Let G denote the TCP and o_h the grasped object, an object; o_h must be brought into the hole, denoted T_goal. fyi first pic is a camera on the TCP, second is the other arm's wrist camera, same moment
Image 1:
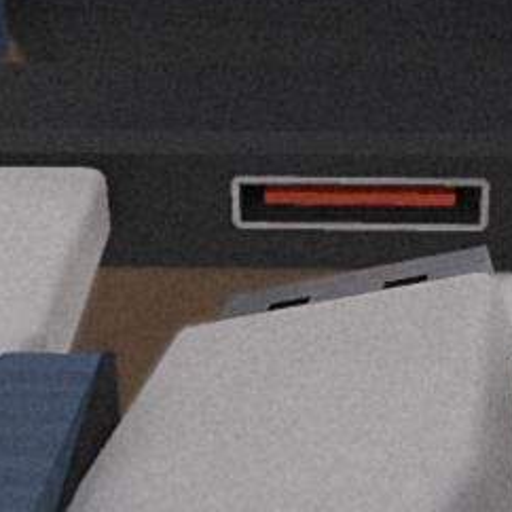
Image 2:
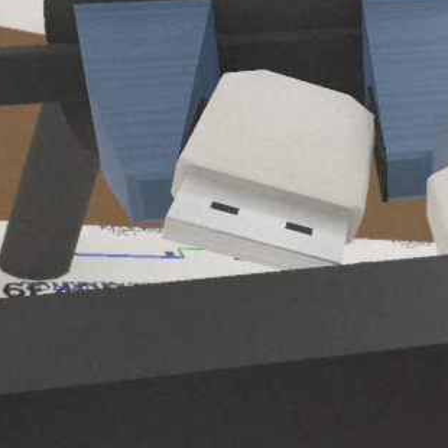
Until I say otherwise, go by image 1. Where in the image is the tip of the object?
(362, 292)

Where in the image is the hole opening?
(360, 203)

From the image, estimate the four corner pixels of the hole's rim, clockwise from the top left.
(238, 182), (482, 184), (480, 224), (240, 222)

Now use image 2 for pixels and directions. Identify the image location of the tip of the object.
(251, 252)

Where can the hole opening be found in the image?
(242, 318)

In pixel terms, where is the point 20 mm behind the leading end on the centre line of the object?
(282, 157)

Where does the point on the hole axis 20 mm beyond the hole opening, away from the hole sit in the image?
(254, 225)

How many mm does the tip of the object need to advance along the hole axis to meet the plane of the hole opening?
13.4 mm

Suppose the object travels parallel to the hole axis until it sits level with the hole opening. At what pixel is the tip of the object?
(242, 318)

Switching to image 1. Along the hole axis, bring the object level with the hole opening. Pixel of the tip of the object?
(360, 203)

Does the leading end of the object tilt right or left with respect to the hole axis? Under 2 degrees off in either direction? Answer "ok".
Right

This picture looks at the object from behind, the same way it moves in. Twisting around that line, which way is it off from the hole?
Counterclockwise.

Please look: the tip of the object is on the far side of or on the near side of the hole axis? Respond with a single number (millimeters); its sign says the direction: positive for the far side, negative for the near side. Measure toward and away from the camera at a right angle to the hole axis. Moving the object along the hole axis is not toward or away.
0.0

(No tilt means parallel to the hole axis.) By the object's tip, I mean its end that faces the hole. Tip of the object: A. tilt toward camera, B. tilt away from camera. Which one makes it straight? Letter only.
A

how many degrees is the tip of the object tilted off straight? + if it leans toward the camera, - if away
-12°

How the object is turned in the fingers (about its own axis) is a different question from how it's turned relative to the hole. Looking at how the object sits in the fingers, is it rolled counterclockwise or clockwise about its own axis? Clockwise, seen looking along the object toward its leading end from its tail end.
Counterclockwise
